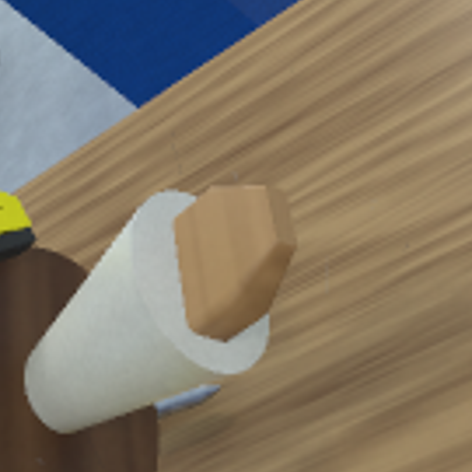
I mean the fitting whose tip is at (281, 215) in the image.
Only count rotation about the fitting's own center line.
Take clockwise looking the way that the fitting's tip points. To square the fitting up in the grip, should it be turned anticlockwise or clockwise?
Clockwise

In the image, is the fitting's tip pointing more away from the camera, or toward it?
Toward

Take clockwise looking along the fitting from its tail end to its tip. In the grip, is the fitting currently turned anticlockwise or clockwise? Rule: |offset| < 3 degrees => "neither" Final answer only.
Anticlockwise

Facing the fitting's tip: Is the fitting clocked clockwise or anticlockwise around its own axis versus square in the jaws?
Clockwise

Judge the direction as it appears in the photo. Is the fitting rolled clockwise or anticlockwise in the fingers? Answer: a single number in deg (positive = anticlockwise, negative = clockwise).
-30.5
